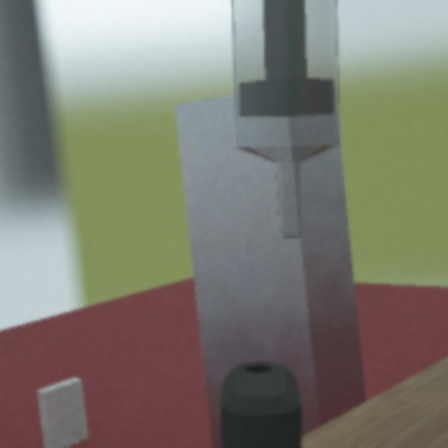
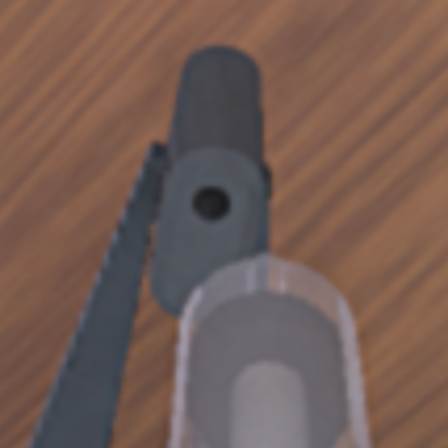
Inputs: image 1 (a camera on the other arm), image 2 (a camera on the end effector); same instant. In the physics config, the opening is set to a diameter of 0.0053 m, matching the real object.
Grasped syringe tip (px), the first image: (290, 237)
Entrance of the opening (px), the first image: (258, 368)
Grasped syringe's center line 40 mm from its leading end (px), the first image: (284, 20)
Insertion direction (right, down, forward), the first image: [0.03, 1.00, 0.05]
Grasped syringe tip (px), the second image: (266, 267)
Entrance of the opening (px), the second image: (211, 203)
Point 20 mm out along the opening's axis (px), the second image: (207, 272)
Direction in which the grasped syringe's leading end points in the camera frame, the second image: [0.08, -0.20, 0.98]
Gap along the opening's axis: 23.6 mm
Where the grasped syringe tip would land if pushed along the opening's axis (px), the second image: (264, 186)
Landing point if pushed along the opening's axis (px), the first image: (293, 362)
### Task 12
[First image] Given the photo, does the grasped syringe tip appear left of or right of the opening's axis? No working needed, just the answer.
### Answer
Right
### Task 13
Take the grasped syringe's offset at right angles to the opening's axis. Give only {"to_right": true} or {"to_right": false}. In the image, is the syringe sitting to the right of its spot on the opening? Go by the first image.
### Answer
{"to_right": true}
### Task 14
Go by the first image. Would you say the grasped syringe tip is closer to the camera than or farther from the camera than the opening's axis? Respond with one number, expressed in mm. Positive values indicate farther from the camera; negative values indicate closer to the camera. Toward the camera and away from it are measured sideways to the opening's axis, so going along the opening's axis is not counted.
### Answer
+4.1
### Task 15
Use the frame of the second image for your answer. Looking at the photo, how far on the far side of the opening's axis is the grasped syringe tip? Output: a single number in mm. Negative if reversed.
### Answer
-2.8
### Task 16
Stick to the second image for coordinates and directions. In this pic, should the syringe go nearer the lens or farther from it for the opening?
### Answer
Farther
